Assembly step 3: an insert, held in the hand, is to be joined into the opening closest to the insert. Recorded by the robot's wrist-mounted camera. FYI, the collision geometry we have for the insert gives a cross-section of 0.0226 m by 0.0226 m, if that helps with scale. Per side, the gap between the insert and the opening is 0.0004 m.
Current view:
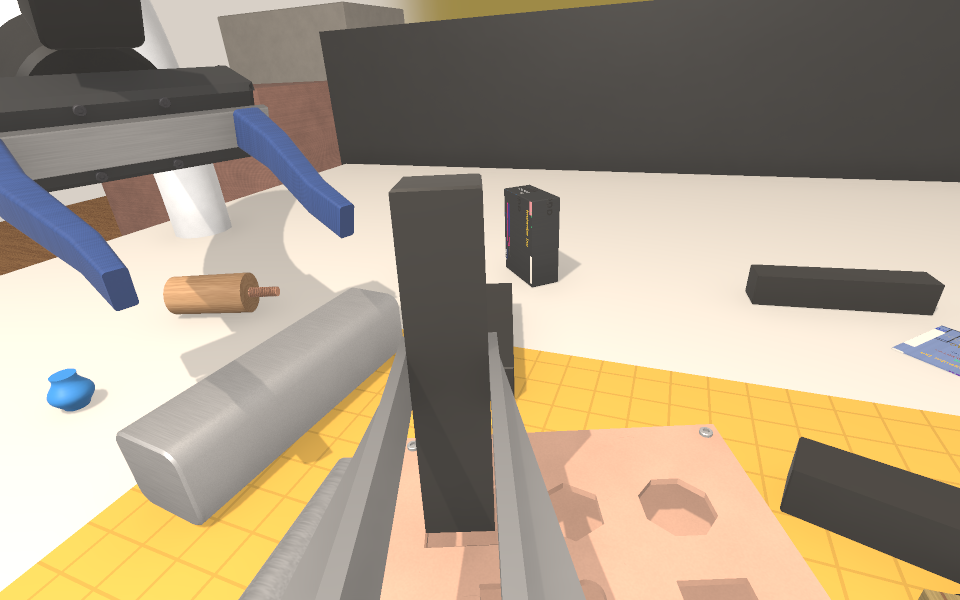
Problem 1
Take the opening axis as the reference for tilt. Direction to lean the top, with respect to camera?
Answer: Toward the camera.
